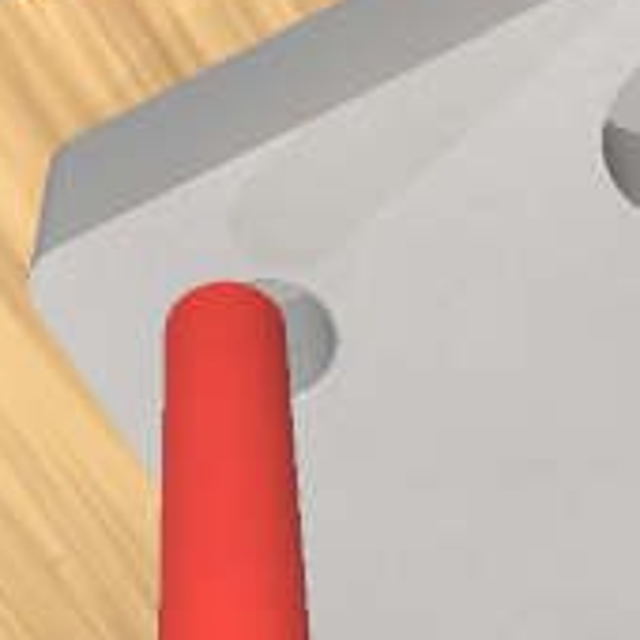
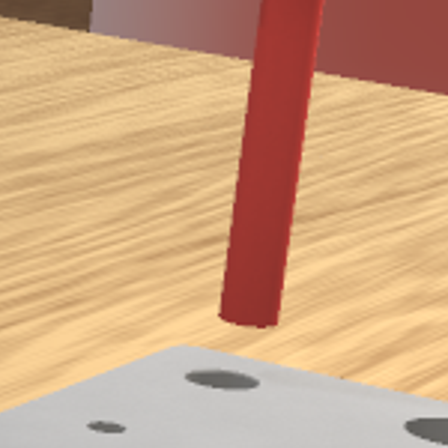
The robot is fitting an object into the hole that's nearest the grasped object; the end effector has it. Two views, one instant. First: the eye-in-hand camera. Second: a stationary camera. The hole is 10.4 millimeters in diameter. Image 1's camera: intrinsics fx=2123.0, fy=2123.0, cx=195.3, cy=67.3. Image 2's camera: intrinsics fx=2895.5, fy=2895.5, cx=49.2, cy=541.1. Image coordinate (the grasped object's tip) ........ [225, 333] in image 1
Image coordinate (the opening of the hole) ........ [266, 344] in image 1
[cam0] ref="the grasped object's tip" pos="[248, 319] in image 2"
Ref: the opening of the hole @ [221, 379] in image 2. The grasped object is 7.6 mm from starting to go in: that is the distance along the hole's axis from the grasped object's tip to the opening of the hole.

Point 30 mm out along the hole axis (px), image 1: [270, 609]
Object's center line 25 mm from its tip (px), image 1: [231, 561]
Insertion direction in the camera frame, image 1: [0.02, -0.42, 0.91]
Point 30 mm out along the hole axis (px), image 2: [247, 167]
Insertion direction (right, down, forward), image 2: [-0.10, 0.95, 0.31]
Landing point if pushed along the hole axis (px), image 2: [241, 371]
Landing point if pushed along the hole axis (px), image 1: [226, 277]
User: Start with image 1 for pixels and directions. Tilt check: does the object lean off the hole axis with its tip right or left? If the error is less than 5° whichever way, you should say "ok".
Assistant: ok
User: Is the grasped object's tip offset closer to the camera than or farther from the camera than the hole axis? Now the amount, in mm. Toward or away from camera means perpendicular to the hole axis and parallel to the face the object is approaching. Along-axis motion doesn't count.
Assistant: Closer, 5.7 mm
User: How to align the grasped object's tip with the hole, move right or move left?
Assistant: Right
